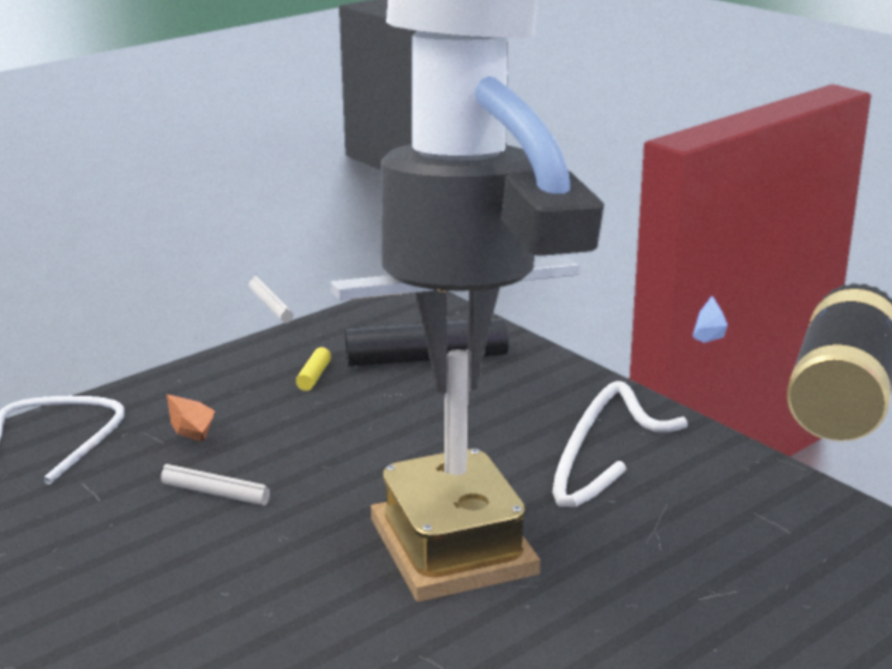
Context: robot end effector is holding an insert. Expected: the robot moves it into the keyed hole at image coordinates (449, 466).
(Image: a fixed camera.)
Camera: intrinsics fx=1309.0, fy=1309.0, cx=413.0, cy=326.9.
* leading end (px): (457, 470)
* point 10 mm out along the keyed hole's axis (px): (449, 450)
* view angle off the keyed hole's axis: 58°
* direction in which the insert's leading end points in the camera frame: [0.00, 0.95, 0.31]
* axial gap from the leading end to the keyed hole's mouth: 0.83 cm
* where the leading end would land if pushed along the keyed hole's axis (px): (457, 484)
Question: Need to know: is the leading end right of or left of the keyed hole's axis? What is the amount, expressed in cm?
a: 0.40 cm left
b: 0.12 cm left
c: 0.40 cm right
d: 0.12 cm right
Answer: c
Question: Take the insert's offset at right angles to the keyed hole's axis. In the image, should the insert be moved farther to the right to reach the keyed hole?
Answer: No
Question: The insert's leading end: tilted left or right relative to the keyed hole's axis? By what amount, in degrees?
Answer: left, 1°
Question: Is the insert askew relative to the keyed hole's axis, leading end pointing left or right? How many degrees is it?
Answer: left, 1°
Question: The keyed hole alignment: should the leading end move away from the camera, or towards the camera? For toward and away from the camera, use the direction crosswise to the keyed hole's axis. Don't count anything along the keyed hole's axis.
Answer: away
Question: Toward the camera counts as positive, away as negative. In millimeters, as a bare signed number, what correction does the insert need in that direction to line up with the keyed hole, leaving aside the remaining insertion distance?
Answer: -17.2
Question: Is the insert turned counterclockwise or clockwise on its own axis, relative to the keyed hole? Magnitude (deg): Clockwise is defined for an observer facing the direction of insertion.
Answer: Unclear from this view: probably between 12° clockwise and 16° counterclockwise. A closer look or another angle would help.
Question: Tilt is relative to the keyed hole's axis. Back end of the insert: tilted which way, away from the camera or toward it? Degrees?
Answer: Away from the camera, 8°
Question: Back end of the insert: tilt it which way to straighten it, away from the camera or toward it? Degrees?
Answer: Toward the camera, 8°
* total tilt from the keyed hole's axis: 8°
